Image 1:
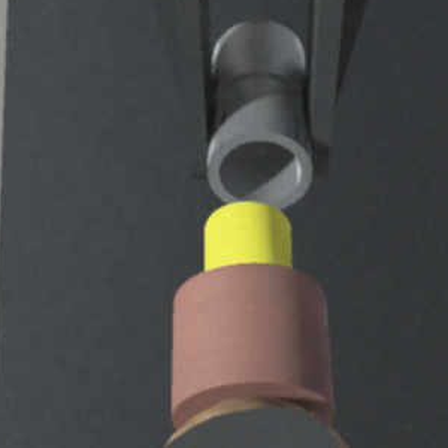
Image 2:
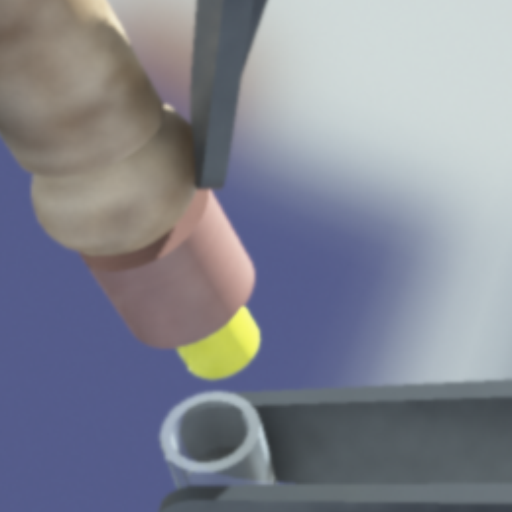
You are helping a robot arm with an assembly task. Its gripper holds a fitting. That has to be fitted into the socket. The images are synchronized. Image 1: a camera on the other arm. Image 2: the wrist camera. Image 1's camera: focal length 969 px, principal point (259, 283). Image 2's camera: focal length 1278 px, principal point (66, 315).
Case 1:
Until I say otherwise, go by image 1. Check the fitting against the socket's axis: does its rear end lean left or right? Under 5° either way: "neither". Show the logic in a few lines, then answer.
Tip at (247, 226)
20 mm back along its center line: (252, 381)
If it were straight, that would be at (247, 360)
The difference has a component of 4.9 px right
At about 9.72 px/mm, that's 4.9 / 9.72 = 0.5 mm
Its rear end leans asin(0.5 / 20) = 1° that way, so its tip points left
Answer: neither

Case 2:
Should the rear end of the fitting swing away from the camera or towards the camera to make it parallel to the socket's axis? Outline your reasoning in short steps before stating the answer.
Tip at (247, 226)
20 mm back along its center line: (252, 381)
If it were straight, that would be at (247, 360)
The difference has a component of 24.7 px away from the camera
At about 6.1 px/mm, that's 24.7 / 6.1 = 4.0 mm
Its rear end leans asin(4.0 / 20) = 12° that way, so its tip points towards the camera
Answer: Towards

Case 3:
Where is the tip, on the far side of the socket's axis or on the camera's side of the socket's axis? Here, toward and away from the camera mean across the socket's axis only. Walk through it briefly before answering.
Image 1: tip at (247, 226), socket at (259, 173)
Image 2: tip at (223, 349), socket at (209, 431)
Let g be the gap along the axis, d the offset away from image 1's camera, and s the offset to the right in image 1
s ≈ -1.5 mm
In image 1 it looks 6.0 mm out along the axis: 0.64 g + 0.77 d + 0.01 s = 6.0
In image 2 it looks 4.8 mm across the axis (right is positive): -0.9 d - 0.43 s = 4.8
Solving: g = 15.0 mm, d = -4.6 mm
Answer: Camera's side

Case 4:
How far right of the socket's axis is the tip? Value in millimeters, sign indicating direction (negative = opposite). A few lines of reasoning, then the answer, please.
Tip at (247, 226), socket at (259, 173)
Gap along the axis ≈ 15.0 mm
Pushed straight in, it lands at (248, 145)
Its miss has a component of 11.8 px left
Scale that way ≈ 7.81 px/mm
Offset = 11.8 / 7.81 = 1.5 mm
Answer: -1.5
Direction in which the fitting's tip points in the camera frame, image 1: [-0.03, -0.85, 0.53]
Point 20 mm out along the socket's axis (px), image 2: (177, 332)
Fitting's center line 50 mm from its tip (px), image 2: (34, 43)
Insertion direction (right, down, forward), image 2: [0.28, 0.68, 0.68]
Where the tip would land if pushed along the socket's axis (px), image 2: (245, 423)

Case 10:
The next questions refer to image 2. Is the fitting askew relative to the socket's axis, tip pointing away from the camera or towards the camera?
Towards
